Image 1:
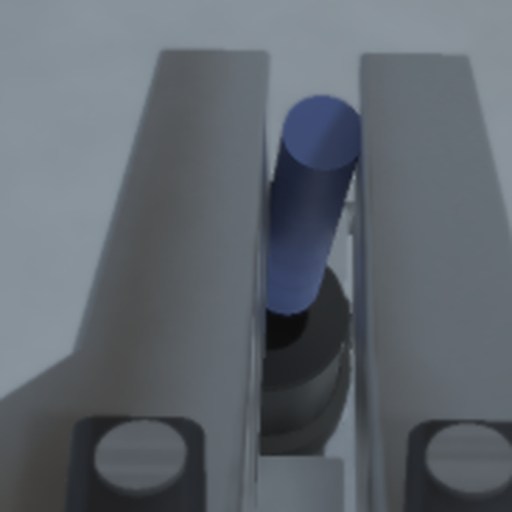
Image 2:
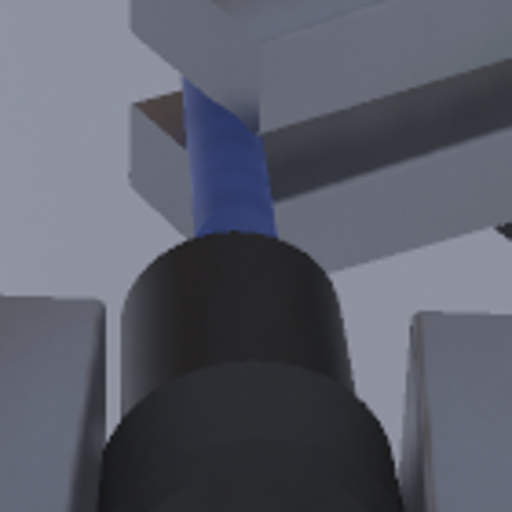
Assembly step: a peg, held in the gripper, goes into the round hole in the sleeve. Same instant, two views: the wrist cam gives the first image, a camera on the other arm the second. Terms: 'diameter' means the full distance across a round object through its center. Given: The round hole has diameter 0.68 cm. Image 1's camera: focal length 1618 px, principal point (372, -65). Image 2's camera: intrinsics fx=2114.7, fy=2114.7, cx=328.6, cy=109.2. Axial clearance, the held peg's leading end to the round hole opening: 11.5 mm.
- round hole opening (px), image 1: (271, 312)
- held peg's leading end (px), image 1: (286, 281)
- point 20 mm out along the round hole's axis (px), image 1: (277, 233)
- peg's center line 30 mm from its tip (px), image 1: (322, 137)
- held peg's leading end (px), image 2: (236, 243)
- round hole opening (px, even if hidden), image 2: (231, 322)
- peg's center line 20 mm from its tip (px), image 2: (222, 122)
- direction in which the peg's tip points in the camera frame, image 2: [0.10, 0.42, -0.90]
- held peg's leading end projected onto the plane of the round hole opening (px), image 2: (246, 335)
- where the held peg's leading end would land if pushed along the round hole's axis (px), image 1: (281, 324)
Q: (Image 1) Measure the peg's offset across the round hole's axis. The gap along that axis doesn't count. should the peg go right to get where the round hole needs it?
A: no
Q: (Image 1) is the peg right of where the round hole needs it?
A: yes
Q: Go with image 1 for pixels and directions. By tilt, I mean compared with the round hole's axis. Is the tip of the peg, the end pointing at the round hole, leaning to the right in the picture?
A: No
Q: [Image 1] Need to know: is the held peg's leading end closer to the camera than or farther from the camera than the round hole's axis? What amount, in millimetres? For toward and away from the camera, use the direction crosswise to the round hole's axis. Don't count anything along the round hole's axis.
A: closer, 1.0 mm
